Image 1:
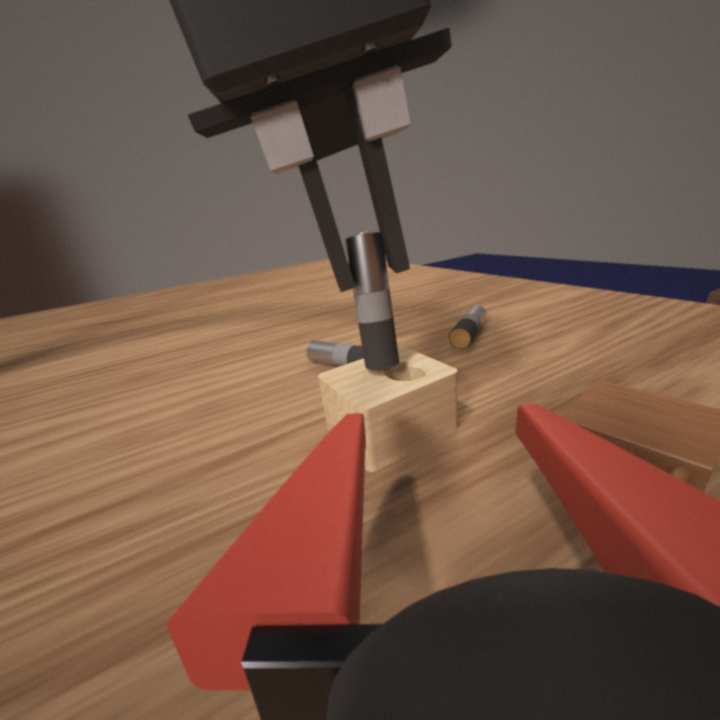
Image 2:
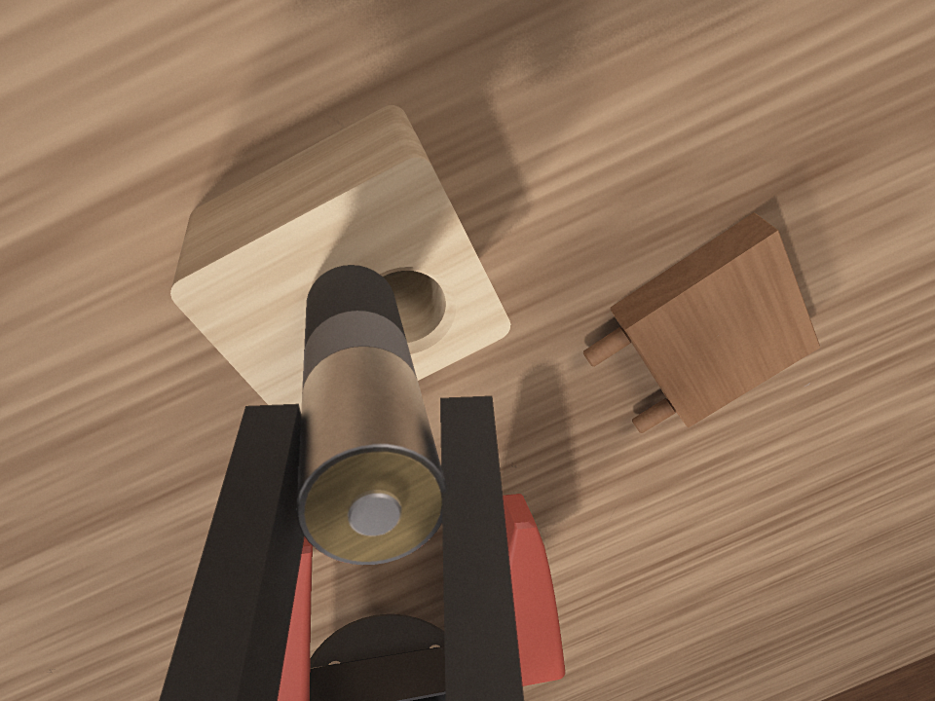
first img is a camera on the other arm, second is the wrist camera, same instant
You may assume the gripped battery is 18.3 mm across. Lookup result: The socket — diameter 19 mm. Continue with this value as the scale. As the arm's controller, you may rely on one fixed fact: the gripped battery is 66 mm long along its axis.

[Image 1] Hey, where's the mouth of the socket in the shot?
(406,371)
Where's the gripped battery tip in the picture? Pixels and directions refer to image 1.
(382,365)
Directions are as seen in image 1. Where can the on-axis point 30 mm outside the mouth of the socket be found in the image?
(402,315)
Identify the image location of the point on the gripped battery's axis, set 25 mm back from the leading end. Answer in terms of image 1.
(375,318)
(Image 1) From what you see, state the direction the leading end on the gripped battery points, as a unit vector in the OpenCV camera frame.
[0.16, 0.96, 0.25]
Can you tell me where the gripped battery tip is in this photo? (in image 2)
(351,306)
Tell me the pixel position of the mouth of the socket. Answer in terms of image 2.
(405,312)
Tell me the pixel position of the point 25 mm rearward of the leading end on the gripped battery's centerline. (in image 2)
(357,360)
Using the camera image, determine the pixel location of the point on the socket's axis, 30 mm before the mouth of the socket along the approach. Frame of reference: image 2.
(429,400)
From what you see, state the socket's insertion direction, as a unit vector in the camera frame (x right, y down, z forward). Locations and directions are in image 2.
[-0.22, -0.58, 0.78]
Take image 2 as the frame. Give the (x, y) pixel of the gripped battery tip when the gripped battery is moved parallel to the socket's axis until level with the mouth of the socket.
(350,298)
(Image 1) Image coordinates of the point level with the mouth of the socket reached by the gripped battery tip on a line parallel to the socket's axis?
(382,370)
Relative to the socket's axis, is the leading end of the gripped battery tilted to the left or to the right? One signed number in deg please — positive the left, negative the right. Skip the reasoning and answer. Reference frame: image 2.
0
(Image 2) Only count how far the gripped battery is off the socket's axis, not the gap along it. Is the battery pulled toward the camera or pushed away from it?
pulled
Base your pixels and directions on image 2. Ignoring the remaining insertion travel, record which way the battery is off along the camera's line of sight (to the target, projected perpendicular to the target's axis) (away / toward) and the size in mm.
Toward, 6.4 mm
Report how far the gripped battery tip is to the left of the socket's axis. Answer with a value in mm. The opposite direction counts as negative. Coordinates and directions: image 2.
10.8
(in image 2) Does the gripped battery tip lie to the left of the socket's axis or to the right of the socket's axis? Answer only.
Left
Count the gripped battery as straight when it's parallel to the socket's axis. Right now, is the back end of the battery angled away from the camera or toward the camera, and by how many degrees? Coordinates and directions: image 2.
Toward the camera, 10 degrees
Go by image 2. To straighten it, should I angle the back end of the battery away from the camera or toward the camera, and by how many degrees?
Away from the camera, 10 degrees
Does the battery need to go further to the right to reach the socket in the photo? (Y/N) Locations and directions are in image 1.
Y
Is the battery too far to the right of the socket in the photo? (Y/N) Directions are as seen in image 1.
N
